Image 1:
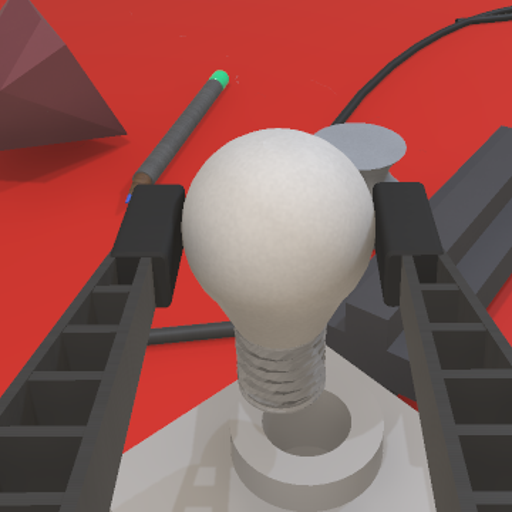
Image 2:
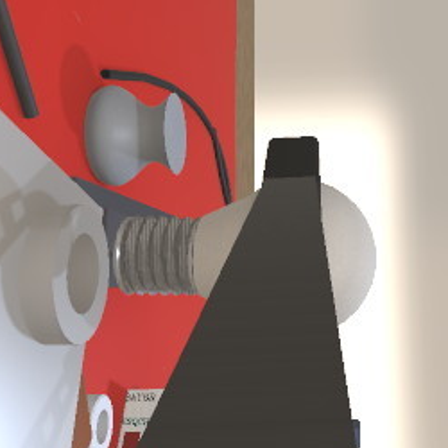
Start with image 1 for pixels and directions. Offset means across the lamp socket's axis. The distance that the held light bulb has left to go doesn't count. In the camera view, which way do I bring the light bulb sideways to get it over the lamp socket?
To the right
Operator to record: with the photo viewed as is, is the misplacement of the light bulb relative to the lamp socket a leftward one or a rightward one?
Leftward
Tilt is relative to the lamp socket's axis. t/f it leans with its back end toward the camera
true
